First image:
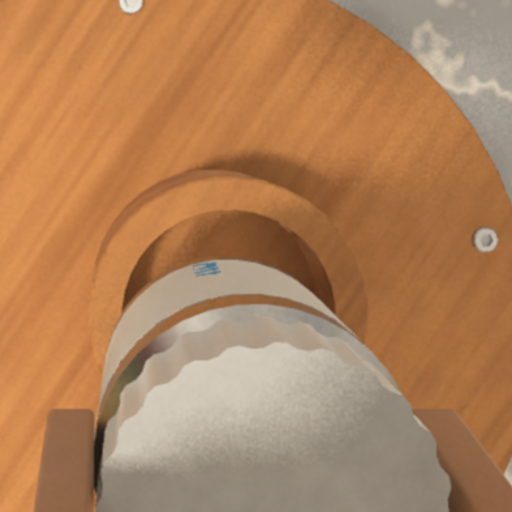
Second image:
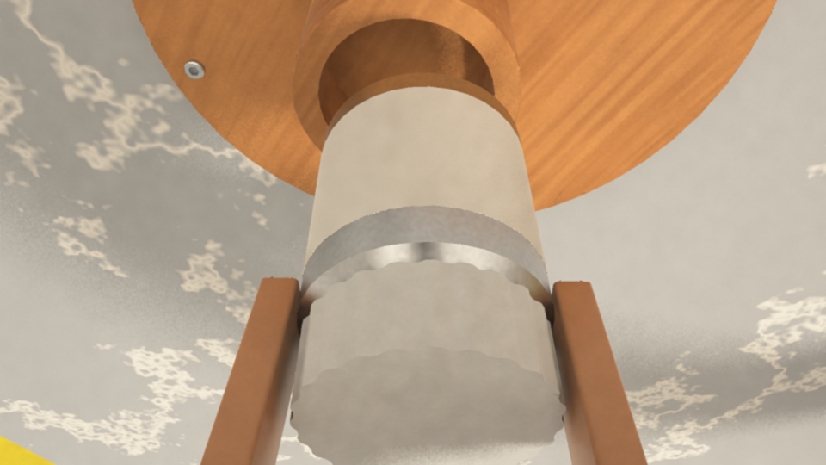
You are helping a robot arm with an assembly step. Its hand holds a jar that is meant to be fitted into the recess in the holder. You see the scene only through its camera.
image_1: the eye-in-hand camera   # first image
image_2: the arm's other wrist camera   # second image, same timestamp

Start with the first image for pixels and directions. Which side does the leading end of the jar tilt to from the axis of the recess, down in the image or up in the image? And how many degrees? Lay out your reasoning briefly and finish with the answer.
Leading end at [222, 371]
50 mm back along its center line: [269, 508]
If it were straight, that would be at [282, 505]
The difference has a component of 3.1 px down in the image
At about 10.36 px/mm, that's 3.1 / 10.36 = 0.3 mm
Its rear end leans asin(0.3 / 50) = 0° that way
=> 0 degrees
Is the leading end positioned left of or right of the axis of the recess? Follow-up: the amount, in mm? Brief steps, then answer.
Leading end at [222, 371], recess at [228, 316]
Gap along the axis ≈ 21.7 mm
Pushed straight in, it lands at [208, 339]
Its miss has a component of 20.2 px left
Scale that way ≈ 5.88 px/mm
Offset = 20.2 / 5.88 = 3.4 mm
=> left, 3.4 mm
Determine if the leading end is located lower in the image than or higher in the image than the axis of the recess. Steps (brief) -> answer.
Leading end at [222, 371], recess at [228, 316]
Gap along the axis ≈ 21.7 mm
Pushed straight in, it lands at [208, 339]
Its miss has a component of 22.5 px down in the image
Scale that way ≈ 5.85 px/mm
Offset = 22.5 / 5.85 = 3.8 mm
=> lower
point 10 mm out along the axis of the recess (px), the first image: [236, 329]
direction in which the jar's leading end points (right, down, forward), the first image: [0.03, -0.04, 1.00]
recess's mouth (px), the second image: [406, 100]
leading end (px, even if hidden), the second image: [421, 152]
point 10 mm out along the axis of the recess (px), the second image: [404, 130]
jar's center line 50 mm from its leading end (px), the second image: [427, 403]
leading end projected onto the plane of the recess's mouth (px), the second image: [423, 84]
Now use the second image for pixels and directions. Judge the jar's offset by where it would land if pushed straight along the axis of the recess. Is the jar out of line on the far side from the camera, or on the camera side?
On the camera side, 4.0 mm.
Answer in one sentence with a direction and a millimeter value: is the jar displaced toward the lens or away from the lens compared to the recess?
It is displaced 4.0 mm toward the lens.
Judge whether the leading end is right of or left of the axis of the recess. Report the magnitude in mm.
right, 3.3 mm
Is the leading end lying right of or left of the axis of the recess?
right
